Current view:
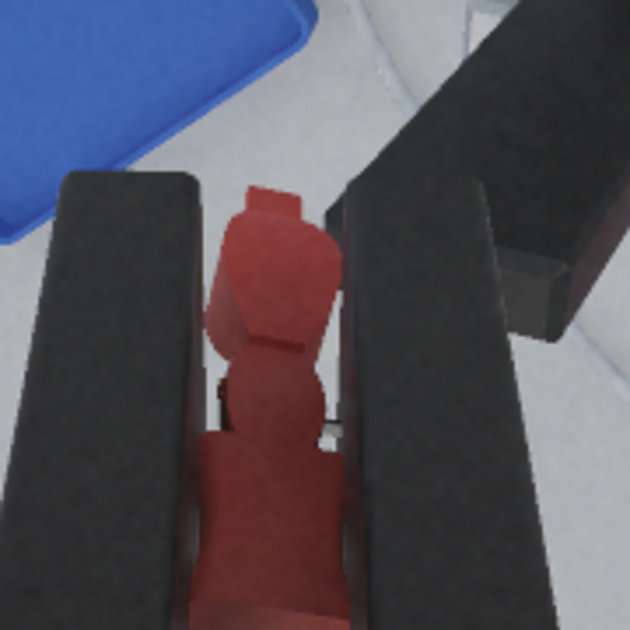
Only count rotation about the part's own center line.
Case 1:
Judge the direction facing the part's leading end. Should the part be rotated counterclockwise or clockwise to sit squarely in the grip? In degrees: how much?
12° clockwise
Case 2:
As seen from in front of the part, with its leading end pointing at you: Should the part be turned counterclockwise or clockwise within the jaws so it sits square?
clockwise
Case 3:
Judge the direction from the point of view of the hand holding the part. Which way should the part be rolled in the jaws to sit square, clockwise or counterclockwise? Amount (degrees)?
12° counterclockwise
